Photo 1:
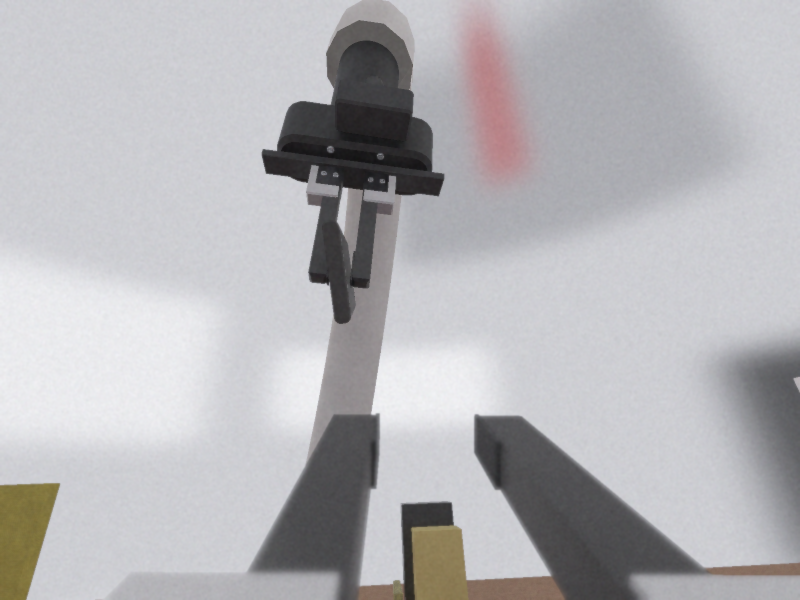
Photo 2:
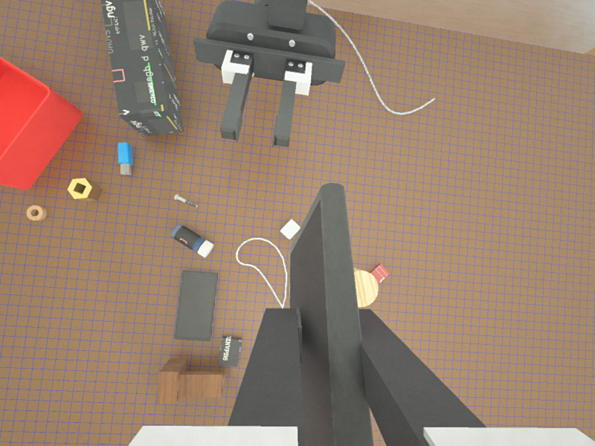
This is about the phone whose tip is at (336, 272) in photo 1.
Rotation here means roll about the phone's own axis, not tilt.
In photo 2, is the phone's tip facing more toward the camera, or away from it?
away
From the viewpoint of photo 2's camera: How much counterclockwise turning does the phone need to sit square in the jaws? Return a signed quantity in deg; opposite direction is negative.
13
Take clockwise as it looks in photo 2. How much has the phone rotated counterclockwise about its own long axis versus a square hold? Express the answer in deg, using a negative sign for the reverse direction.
-13
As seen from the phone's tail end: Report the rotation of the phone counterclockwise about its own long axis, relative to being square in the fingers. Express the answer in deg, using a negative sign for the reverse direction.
-13
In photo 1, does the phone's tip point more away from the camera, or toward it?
toward
